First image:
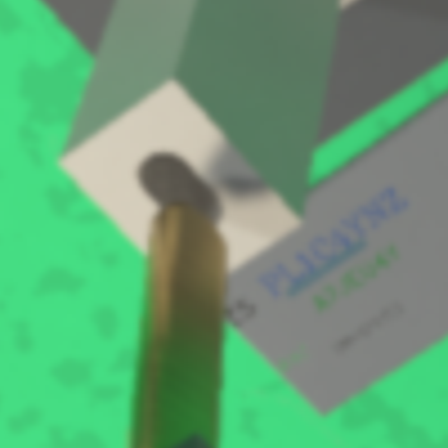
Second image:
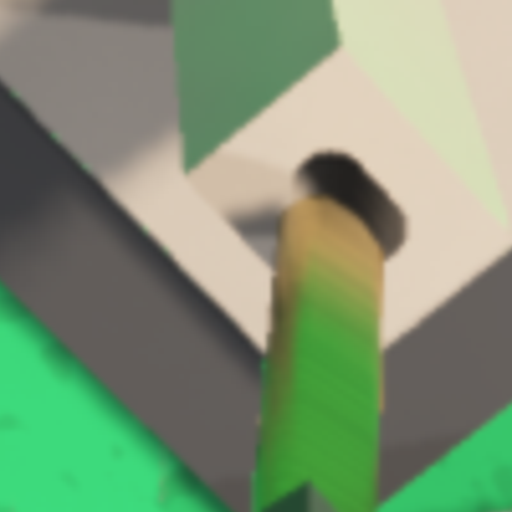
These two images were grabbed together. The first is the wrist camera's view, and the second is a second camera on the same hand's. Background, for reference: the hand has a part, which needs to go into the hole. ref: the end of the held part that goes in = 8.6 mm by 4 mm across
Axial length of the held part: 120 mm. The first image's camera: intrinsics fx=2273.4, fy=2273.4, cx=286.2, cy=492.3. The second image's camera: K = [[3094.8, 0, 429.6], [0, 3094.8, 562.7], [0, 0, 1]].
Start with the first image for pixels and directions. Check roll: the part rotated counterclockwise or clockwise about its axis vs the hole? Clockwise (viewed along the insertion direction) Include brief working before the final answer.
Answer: Across its leading end, its midline runs from (170, 204) to (212, 233)
Matched to the hole, that would run from (174, 200) to (208, 237)
So it's rolled about 13° counterclockwise
Final answer: Counterclockwise
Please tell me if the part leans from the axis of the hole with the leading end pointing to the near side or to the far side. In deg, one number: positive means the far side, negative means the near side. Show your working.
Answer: Leading end at (191, 219)
30 mm back along its center line: (179, 370)
If it were straight, that would be at (147, 391)
The difference has a component of 26.4 px to the near side
At about 9.18 px/mm, that's 26.4 / 9.18 = 2.9 mm
Its back end leans asin(2.9 / 30) = 6° that way, so its leading end points to the far side
Final answer: 6
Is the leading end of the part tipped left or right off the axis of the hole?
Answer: Left
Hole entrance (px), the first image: (180, 193)
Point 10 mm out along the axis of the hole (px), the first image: (166, 244)
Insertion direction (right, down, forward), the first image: [0.10, -0.60, 0.79]
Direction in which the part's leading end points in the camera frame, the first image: [0.00, -0.55, 0.84]
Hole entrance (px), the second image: (349, 207)
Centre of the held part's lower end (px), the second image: (332, 218)
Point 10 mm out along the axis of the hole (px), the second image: (360, 260)
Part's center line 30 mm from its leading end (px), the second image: (320, 426)
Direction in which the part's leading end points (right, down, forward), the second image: [0.00, -0.55, 0.84]
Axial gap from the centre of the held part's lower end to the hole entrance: 3.7 mm
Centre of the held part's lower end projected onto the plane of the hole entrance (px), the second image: (329, 199)
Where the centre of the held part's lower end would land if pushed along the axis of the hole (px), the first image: (196, 200)
